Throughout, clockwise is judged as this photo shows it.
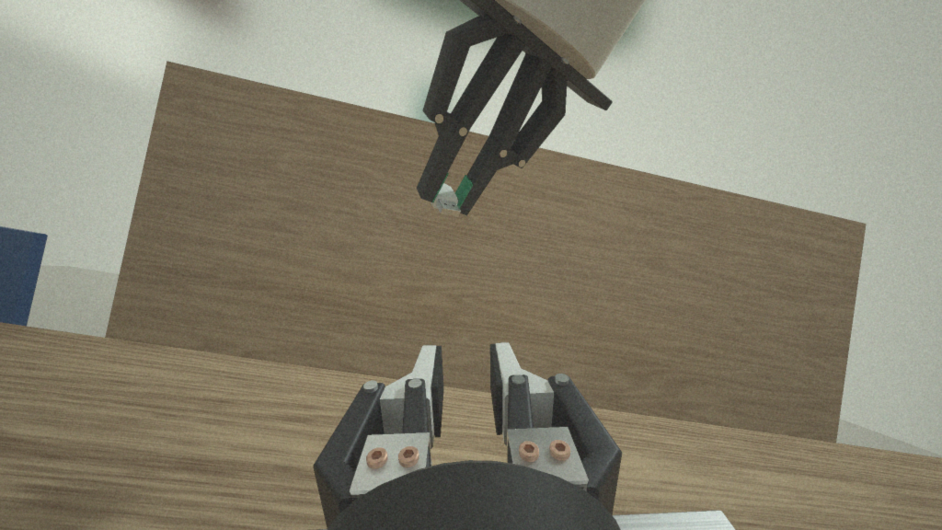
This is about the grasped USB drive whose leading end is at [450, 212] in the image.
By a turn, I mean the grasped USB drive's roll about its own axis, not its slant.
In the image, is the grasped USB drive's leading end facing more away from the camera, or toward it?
toward
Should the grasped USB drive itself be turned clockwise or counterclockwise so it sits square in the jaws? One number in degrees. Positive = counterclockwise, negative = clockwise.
-10
